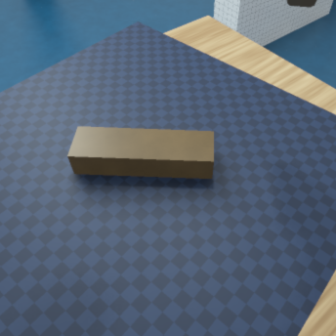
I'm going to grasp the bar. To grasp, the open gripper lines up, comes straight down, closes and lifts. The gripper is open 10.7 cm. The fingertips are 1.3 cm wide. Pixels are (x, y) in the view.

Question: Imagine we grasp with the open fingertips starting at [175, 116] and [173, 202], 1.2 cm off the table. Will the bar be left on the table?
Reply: No.
